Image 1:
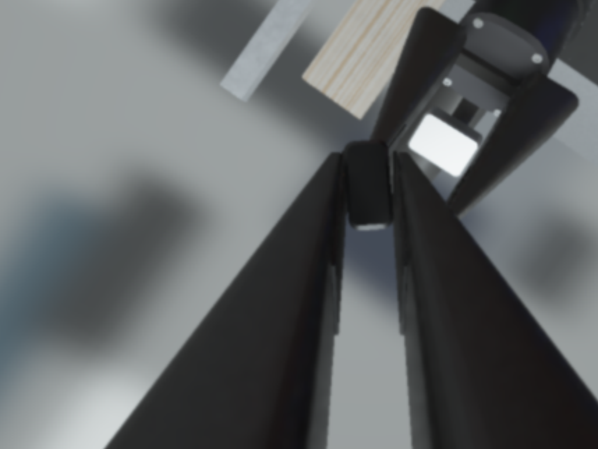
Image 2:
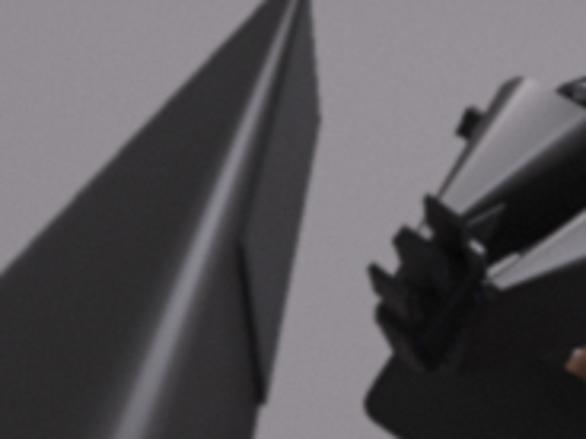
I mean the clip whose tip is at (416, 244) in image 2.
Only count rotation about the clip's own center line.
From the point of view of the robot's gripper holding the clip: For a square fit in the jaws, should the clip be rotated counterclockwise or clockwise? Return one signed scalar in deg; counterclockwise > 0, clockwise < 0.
-4

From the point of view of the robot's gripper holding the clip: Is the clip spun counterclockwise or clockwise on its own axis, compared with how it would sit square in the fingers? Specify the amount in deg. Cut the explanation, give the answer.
counterclockwise, 4°

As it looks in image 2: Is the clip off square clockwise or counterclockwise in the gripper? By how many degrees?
clockwise, 4°
